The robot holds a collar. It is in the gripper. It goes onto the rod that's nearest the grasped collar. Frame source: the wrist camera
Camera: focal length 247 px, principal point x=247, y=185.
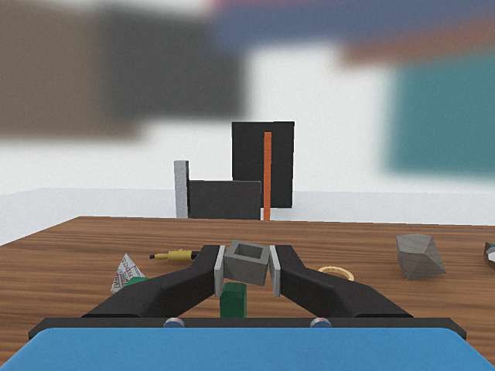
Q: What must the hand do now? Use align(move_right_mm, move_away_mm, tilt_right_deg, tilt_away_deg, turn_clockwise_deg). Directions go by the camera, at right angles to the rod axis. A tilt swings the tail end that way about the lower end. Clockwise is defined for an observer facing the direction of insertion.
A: align(-5.8, 3.6, -7, 2, -4)
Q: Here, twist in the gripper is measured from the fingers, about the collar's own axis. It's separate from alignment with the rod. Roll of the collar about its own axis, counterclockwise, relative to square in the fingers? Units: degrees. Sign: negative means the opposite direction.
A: -10
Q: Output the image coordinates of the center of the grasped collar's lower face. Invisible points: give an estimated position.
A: x=246, y=271
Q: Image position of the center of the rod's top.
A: x=233, y=286
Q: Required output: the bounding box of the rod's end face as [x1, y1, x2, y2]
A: [224, 282, 242, 291]
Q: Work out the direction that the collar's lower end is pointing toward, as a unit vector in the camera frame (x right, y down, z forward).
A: [-0.12, 0.98, 0.18]
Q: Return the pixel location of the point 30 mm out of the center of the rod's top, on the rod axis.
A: x=233, y=224
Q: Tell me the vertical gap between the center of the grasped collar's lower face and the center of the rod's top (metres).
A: 0.0095 m
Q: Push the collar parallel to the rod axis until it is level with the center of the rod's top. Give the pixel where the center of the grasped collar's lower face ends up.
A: x=246, y=291
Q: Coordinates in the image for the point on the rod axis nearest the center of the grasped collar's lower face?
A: x=233, y=267
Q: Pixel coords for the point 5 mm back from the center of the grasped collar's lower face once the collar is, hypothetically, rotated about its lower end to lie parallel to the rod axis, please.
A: x=246, y=260
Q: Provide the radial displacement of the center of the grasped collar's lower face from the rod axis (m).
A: 0.0068 m
